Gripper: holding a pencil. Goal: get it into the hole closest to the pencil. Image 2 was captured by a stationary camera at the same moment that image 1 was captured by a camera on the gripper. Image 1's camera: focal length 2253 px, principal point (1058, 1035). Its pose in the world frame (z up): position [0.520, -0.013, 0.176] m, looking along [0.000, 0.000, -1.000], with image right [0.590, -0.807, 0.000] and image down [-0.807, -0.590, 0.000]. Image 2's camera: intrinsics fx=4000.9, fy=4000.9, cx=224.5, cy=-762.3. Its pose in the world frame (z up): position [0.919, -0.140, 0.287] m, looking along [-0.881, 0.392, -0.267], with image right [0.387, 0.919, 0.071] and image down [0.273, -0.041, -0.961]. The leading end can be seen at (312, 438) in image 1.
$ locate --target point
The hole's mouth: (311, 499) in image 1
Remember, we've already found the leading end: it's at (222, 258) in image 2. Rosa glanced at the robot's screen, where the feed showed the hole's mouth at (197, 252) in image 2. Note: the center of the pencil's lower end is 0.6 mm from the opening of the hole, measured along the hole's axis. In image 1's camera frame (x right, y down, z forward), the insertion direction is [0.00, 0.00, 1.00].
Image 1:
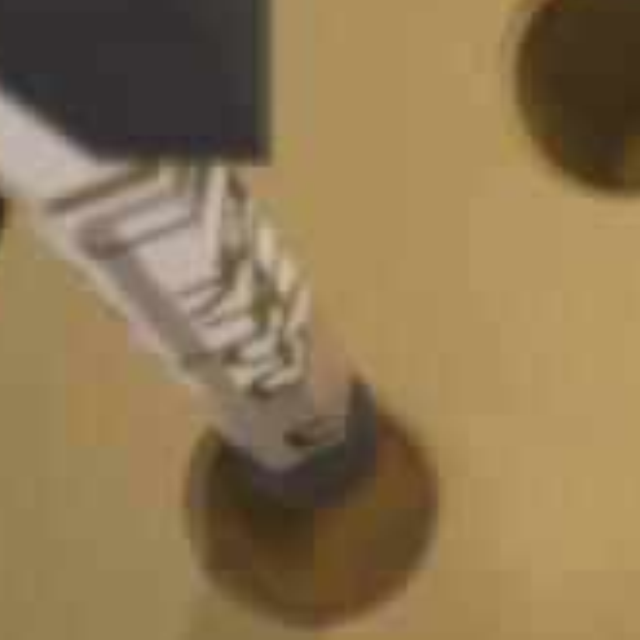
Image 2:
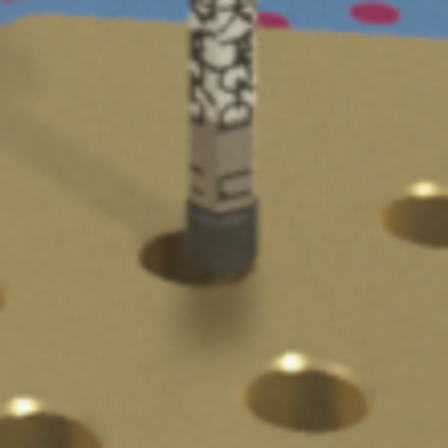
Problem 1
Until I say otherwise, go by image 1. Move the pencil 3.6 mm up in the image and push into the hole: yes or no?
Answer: No. That move goes the wrong way. Tilt the pencil's back end 8 degrees left, pivoting on its leading end. Move the pencil 3.6 mm down in the image. Then slide it straight in.
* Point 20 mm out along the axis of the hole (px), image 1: (187, 410)
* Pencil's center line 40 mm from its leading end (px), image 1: (135, 200)
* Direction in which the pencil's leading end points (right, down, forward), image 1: [-0.13, 0.00, 0.99]
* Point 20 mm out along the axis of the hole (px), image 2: (208, 105)
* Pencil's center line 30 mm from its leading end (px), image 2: (223, 49)
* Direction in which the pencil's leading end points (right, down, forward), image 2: [0.00, 0.93, 0.38]
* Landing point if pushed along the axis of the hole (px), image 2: (221, 263)
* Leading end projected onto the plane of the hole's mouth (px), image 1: (315, 441)
